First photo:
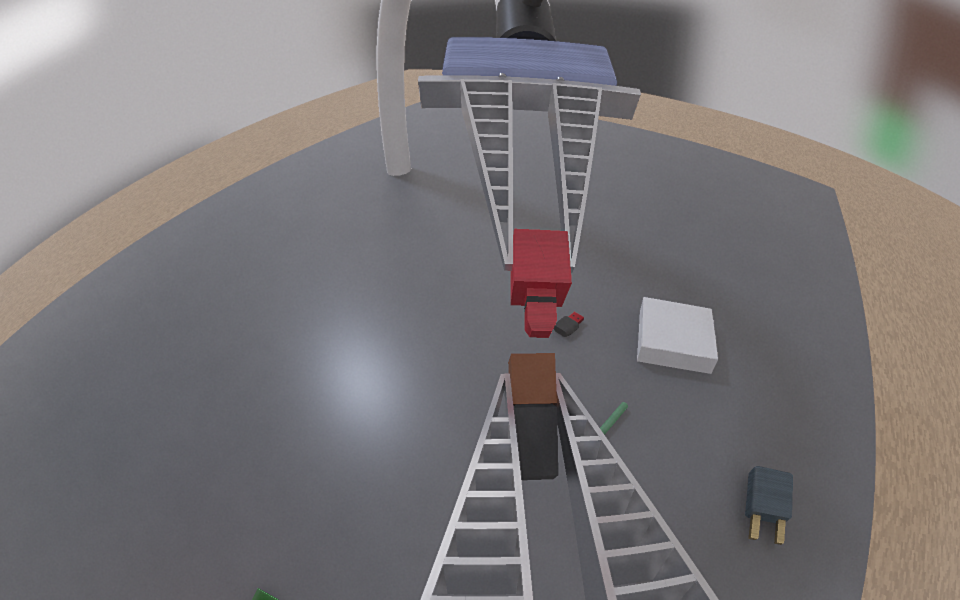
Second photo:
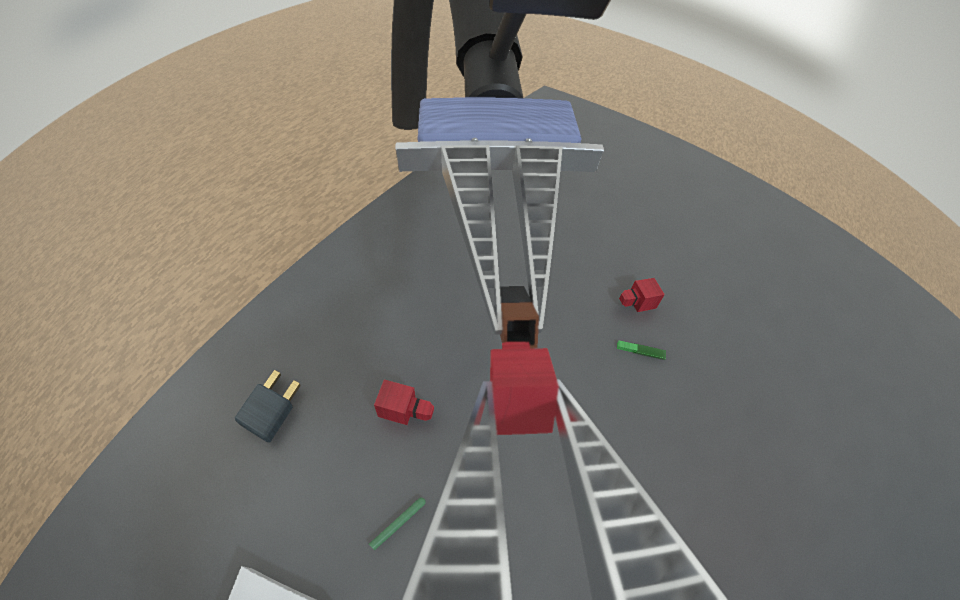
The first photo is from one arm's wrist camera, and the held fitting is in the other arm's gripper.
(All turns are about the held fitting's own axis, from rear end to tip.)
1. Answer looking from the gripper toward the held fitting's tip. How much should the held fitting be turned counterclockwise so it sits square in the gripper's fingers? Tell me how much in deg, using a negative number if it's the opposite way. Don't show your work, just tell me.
0
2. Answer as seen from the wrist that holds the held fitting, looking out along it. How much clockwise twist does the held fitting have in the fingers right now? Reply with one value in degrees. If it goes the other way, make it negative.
0
